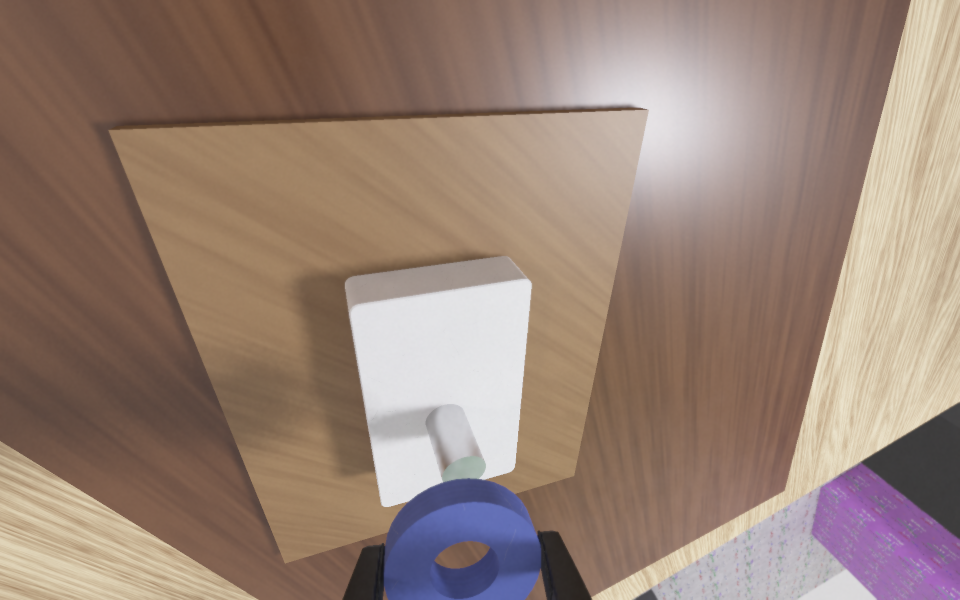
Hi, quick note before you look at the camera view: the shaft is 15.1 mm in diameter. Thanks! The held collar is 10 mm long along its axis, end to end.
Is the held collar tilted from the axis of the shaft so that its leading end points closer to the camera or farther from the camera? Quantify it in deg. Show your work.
If it were straight, the held collar would be seen about 62° from end-on
It's seen about 44° from end-on
Its back end leans 62 - 44 = 18° closer to the camera, so its leading end points farther from the camera
=> 18° farther

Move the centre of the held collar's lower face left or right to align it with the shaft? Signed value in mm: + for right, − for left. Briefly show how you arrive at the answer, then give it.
Leading end at (460, 541), shaft at (464, 472)
Gap along the axis ≈ 21.2 mm
Pushed straight on, it lands at (441, 479)
Its miss has a component of 23.8 px left
Scale that way ≈ 3.13 px/mm
Offset = 23.8 / 3.13 = 7.6 mm
=> 7.6

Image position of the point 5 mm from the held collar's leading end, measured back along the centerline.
(462, 555)

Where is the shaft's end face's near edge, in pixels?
(460, 458)

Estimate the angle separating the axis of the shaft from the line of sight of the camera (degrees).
55

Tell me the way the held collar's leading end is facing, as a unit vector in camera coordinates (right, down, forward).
[-0.17, -0.25, 0.95]

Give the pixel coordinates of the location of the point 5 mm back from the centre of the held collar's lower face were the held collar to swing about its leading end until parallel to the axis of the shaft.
(465, 559)

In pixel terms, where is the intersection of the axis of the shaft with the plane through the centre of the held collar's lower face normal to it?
(485, 532)
